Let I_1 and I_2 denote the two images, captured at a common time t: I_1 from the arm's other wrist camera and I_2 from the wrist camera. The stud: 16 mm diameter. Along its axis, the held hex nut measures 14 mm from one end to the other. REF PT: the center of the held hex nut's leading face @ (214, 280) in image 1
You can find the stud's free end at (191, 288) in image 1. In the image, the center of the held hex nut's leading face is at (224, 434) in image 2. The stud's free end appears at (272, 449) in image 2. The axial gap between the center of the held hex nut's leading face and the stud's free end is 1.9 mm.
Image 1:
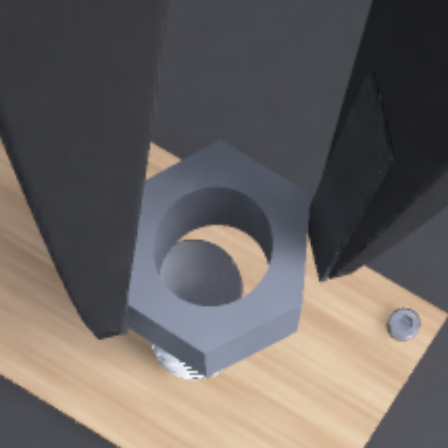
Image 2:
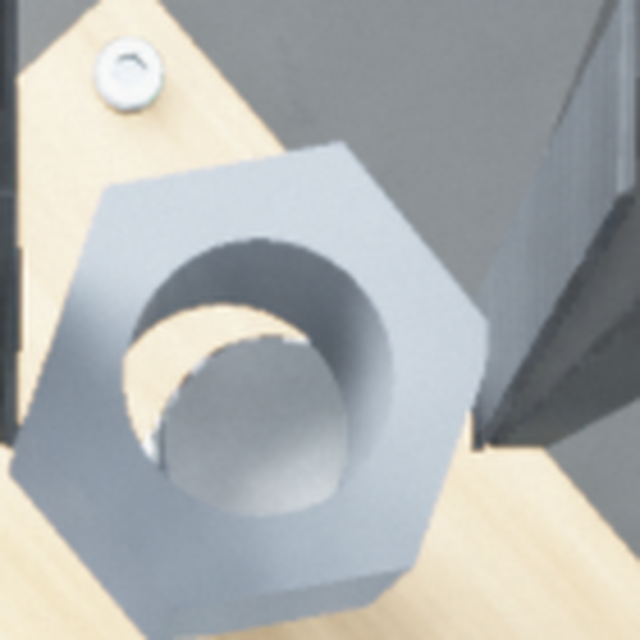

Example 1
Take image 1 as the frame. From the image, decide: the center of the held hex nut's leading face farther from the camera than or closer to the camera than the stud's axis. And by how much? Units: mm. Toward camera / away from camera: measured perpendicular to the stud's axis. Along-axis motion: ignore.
0.2 mm farther
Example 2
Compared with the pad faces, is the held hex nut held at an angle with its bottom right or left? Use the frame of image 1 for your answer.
Right
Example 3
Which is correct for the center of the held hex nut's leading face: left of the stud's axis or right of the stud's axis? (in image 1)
Right
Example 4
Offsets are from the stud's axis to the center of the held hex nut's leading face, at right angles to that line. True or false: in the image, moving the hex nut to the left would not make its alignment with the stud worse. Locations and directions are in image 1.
True
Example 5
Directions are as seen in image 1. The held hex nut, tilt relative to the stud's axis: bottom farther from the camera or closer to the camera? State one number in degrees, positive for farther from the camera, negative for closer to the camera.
0
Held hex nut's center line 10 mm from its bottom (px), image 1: (213, 256)
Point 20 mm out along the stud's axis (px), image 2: (333, 364)
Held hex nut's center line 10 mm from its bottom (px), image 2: (250, 393)
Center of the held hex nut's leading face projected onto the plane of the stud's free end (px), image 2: (219, 441)
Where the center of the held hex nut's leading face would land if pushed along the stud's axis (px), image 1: (214, 284)
